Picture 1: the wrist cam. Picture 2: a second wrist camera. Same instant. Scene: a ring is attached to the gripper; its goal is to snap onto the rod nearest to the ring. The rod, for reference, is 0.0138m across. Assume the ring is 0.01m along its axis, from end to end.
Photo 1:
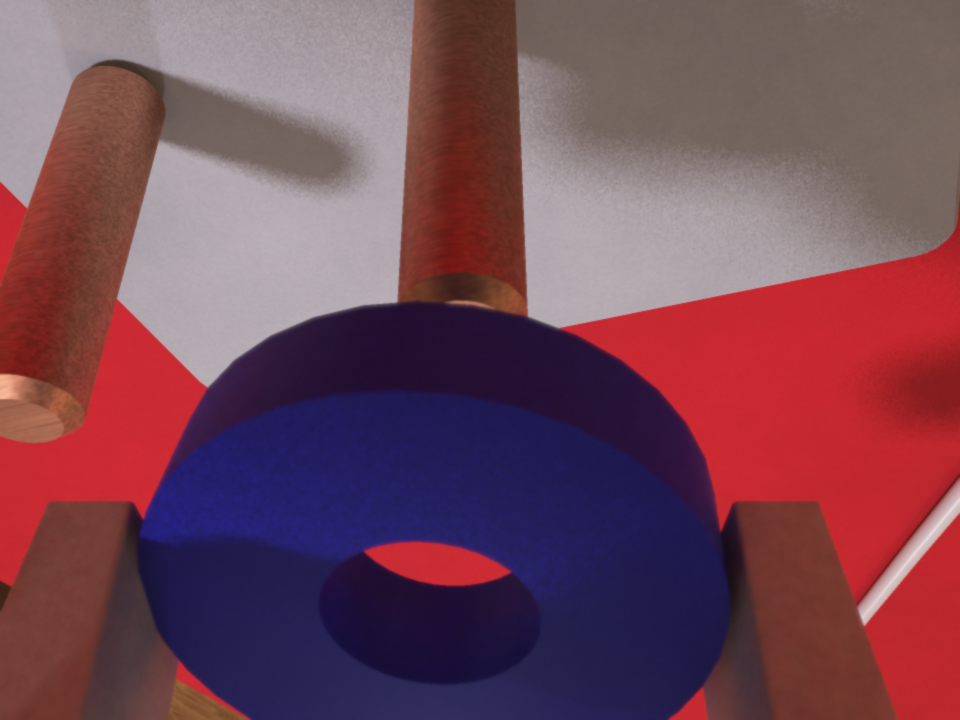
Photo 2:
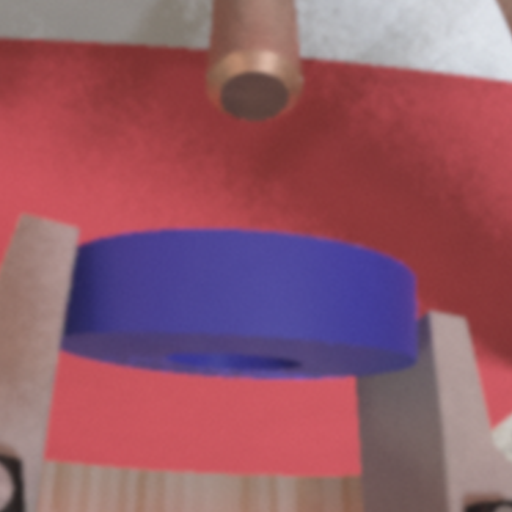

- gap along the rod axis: 25.5 mm
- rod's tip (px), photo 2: [254, 97]
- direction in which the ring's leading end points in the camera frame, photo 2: [0.04, -0.93, 0.37]
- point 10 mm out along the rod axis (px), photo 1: [461, 411]
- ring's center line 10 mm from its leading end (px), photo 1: [429, 617]
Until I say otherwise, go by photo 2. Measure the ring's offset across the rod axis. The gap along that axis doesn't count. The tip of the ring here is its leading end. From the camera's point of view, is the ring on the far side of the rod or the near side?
The far side
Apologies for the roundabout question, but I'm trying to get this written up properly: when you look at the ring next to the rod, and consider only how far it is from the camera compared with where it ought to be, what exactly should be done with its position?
Move it closer to the camera
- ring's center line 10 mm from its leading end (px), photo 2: [234, 361]
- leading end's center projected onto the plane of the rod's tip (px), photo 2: [240, 133]
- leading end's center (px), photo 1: [443, 519]
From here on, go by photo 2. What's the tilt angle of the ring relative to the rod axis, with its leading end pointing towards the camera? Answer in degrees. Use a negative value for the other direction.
17
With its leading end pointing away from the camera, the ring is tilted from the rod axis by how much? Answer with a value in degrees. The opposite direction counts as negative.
-17
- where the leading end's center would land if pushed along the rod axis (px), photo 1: [448, 282]
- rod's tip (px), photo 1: [462, 330]
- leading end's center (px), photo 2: [237, 282]
